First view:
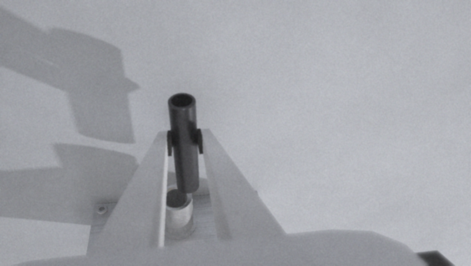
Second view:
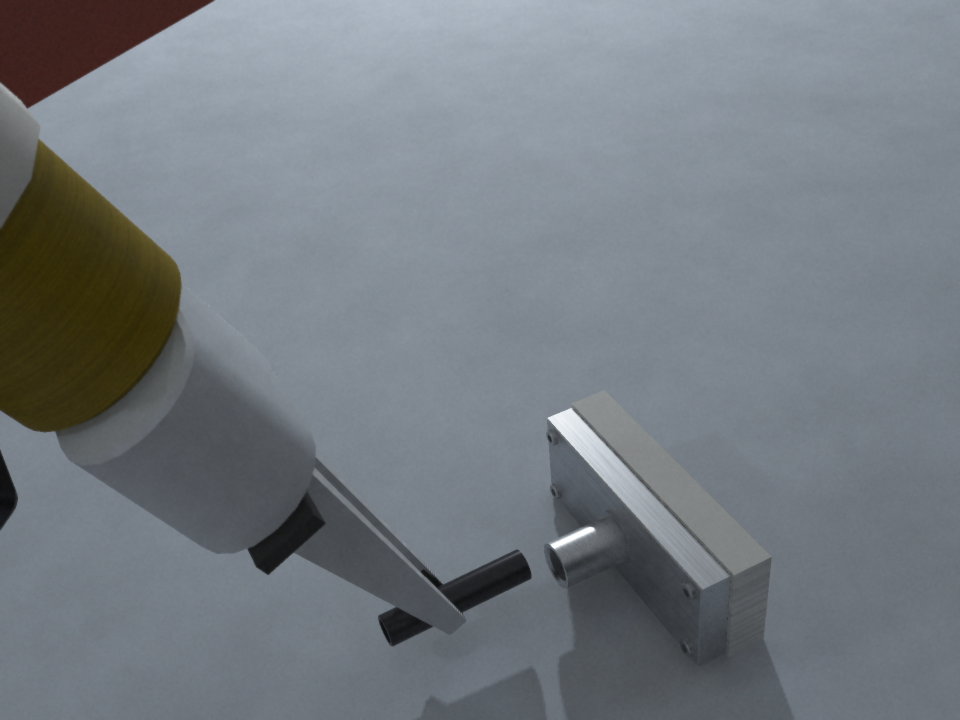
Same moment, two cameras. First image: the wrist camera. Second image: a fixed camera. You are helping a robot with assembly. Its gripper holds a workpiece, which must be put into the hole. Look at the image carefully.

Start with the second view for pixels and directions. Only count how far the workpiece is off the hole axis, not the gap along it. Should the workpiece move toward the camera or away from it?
toward
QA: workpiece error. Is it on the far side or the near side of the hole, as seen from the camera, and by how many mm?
Far side, 4.5 mm
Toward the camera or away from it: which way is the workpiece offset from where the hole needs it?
Away
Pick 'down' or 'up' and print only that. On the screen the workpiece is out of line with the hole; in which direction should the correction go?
down
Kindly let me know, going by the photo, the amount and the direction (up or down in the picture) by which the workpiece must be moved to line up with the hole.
Down, 5.3 mm
